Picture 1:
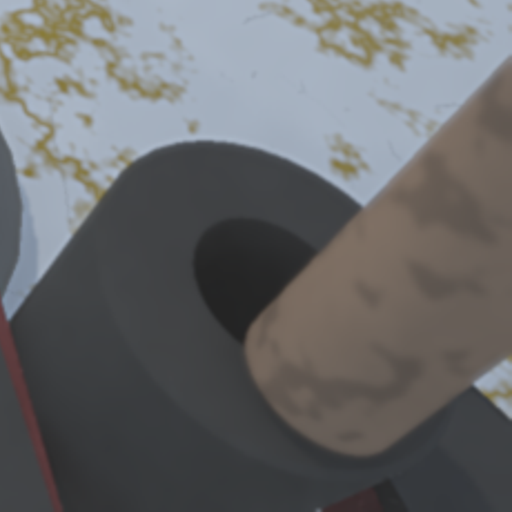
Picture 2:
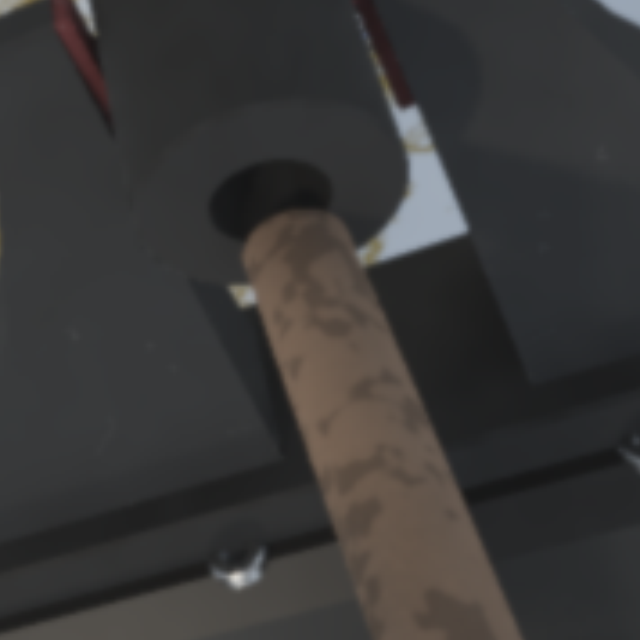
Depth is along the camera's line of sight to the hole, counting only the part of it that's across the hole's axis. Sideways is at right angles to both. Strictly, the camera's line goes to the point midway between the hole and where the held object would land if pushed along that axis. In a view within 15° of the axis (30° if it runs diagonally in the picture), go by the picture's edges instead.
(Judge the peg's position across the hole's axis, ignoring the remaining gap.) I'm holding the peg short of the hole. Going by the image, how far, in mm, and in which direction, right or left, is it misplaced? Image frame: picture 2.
0.8 mm, right
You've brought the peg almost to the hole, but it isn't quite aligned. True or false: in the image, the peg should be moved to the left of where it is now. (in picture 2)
True
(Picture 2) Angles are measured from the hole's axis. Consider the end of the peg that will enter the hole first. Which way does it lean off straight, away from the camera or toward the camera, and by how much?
Away from the camera, 7.7°
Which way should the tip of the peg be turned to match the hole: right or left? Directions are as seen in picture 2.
Right
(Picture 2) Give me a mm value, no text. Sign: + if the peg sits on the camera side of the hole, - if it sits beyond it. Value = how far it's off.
-4.7
